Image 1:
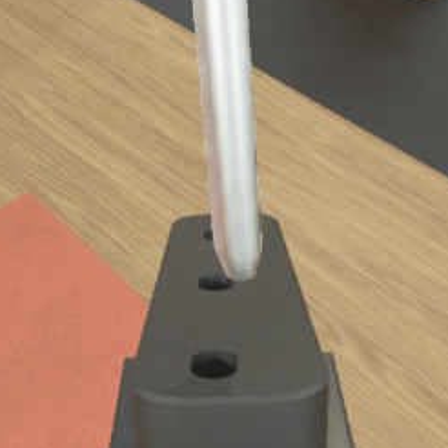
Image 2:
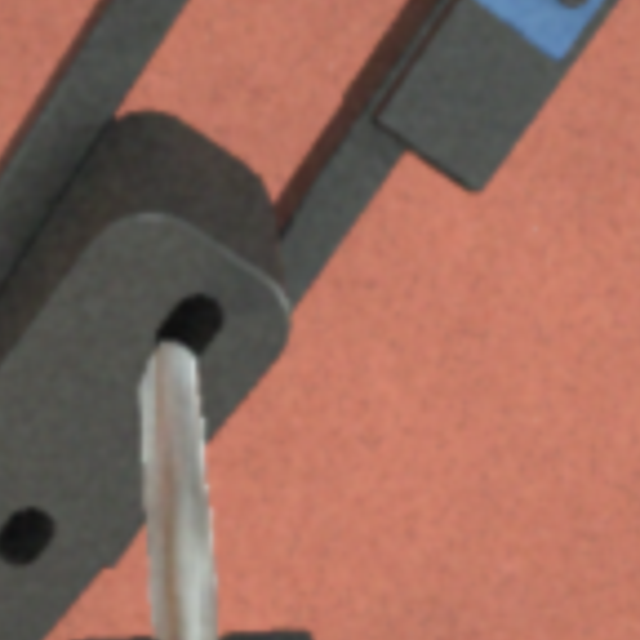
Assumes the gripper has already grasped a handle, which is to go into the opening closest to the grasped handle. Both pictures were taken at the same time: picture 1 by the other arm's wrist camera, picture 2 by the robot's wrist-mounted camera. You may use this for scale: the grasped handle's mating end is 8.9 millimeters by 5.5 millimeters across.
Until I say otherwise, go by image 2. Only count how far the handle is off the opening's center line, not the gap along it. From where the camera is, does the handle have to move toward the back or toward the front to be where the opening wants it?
back
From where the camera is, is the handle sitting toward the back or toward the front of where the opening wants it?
front
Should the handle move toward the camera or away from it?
away
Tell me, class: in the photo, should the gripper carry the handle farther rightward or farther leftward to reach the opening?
It should carry it farther rightward.
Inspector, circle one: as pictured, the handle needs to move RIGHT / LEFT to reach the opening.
Right
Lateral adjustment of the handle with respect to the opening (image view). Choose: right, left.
Right
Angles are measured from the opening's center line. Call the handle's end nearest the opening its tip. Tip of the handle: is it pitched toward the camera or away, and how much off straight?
Toward, 4°
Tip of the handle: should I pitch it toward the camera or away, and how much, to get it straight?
Away, 4°
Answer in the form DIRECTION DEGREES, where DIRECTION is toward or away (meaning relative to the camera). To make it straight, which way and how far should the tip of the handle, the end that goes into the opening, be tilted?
away 4
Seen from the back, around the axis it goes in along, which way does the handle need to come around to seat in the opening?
Clockwise
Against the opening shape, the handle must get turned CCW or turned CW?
CW
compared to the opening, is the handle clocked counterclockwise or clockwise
counterclockwise
